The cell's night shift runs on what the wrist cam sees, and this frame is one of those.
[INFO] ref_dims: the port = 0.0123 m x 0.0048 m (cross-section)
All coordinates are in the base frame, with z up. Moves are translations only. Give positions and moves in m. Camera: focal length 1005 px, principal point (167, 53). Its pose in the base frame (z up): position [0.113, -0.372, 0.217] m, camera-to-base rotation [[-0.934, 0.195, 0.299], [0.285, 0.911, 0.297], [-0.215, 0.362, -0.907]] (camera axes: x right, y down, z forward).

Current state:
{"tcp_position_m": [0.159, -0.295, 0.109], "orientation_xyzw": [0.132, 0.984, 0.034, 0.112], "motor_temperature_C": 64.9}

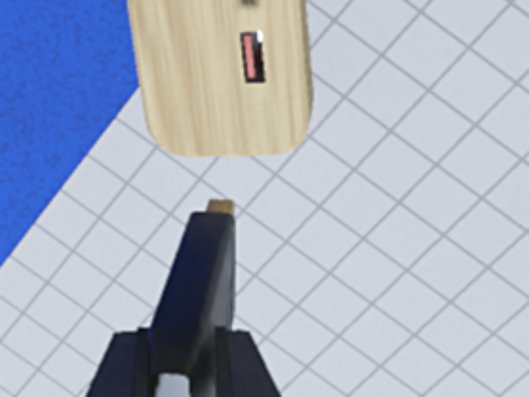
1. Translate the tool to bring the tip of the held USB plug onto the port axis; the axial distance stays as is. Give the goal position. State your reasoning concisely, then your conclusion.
Now at [0.159, -0.295, 0.109]
Move by [0.000, -0.010, 0.000]
x: 0.159 + 0.000 = 0.159
y: -0.295 - 0.010 = -0.305
z: 0.109 + 0.000 = 0.109
=> [0.159, -0.305, 0.109]

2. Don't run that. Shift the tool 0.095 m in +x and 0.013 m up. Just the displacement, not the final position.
[0.095, 0.000, 0.013]
